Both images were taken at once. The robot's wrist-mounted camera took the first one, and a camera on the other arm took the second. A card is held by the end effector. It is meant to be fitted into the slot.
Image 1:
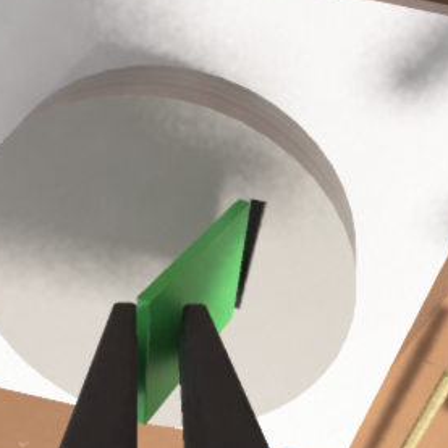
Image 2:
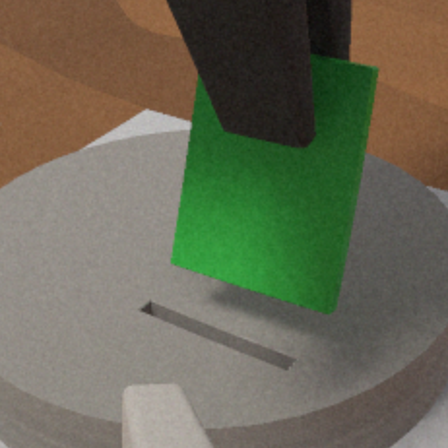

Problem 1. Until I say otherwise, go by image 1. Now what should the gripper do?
Tilt the card's tail end 18° to the right, pivoting on its leading end. Twist it 4° clockwise, as seen from its tail end. Shift the card 1 mm to the right and 5 mm further from the camera. Then push it straight in.

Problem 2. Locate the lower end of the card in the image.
x=235, y=262

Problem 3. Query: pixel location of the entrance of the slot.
x=244, y=258

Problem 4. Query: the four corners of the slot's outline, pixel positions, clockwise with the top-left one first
x=251, y=199, x=266, y=202, x=239, y=309, x=226, y=306

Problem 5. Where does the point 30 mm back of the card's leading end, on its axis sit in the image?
x=148, y=359

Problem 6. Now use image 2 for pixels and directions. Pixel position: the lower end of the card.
x=250, y=287

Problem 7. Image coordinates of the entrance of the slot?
x=215, y=333

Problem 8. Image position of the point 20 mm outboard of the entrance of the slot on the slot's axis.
x=213, y=212

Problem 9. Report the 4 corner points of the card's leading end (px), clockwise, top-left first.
x=170, y=264, x=178, y=260, x=335, y=311, x=329, y=315

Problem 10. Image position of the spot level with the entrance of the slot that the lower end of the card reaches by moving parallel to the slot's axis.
x=250, y=339

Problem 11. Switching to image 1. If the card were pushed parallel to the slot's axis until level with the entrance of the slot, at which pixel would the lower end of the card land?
x=241, y=235

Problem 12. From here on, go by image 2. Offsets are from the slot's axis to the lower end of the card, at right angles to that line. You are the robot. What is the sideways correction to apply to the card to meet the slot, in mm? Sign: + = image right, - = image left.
-5 mm

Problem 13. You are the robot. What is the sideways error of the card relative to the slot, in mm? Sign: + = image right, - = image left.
+5 mm

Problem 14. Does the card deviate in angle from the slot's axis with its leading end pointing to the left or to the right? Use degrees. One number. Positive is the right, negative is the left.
-10

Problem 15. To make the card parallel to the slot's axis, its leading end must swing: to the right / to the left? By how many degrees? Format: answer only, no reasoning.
Right, 10°
